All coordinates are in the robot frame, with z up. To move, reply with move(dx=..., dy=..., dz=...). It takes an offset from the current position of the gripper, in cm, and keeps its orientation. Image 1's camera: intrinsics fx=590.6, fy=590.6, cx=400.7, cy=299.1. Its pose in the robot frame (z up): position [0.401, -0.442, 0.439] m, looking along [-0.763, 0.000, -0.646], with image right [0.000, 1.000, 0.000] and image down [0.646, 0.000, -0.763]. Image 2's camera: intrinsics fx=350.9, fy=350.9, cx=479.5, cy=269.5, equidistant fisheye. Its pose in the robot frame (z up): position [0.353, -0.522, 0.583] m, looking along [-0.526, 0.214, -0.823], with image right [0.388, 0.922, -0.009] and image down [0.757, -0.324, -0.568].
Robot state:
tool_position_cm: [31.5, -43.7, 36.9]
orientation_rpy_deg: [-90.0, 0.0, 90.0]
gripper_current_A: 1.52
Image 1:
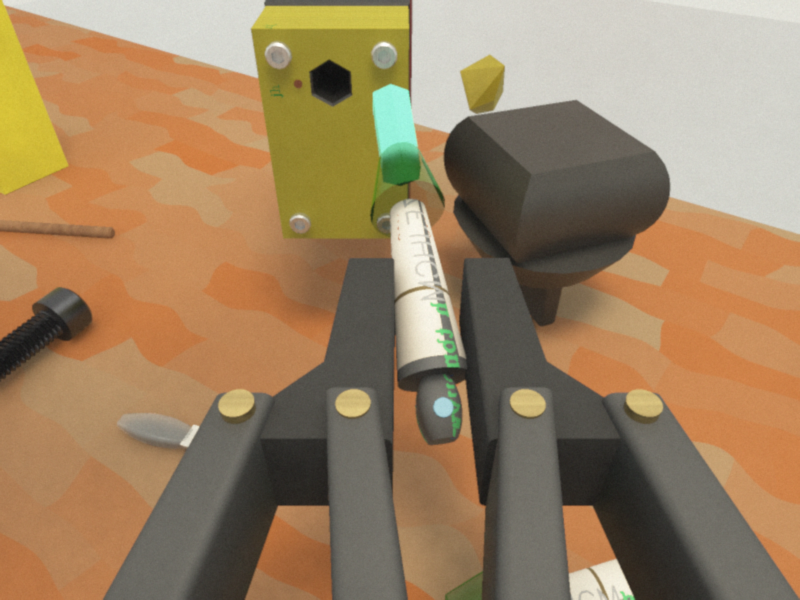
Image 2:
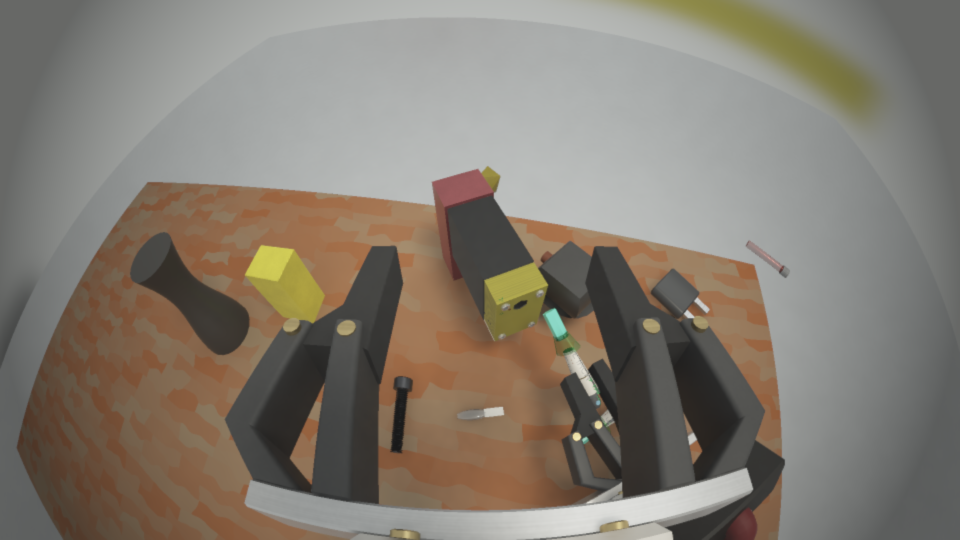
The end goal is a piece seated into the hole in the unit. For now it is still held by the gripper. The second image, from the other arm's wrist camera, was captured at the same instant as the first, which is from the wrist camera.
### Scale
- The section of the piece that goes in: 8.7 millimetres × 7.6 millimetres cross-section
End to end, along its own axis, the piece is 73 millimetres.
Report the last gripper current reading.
1.52 A

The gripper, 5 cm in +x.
move(dx=5.0, dy=0.0, dz=0.0)
